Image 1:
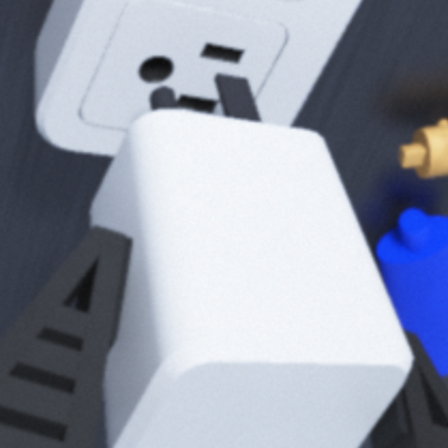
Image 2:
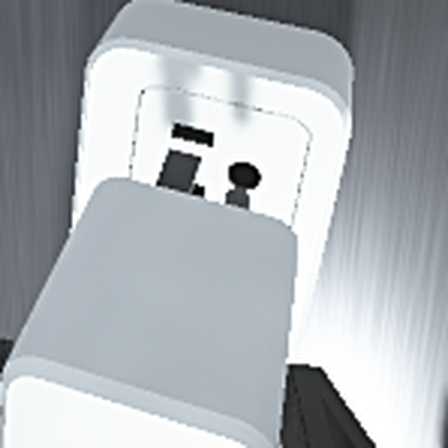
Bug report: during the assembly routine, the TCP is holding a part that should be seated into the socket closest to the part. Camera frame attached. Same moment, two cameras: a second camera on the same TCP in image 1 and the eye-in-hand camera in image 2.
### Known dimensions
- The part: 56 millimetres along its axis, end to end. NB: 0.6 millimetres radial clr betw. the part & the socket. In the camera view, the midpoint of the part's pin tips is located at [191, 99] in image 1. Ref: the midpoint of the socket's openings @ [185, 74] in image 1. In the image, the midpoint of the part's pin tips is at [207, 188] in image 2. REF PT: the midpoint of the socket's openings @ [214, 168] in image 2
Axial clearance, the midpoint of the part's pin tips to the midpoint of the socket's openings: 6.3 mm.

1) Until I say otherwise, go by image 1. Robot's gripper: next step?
It's lined up and straight, so push it straight in.
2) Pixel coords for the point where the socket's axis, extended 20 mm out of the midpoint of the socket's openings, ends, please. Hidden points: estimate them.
[204, 156]
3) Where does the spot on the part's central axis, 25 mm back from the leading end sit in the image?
[219, 213]
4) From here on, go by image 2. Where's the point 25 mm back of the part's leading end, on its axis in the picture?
[178, 288]
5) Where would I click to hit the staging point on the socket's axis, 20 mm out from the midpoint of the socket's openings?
[194, 239]
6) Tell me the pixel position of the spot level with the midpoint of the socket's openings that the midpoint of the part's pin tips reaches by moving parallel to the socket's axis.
[213, 167]
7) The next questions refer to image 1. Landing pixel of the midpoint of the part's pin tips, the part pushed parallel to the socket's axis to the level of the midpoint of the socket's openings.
[185, 75]
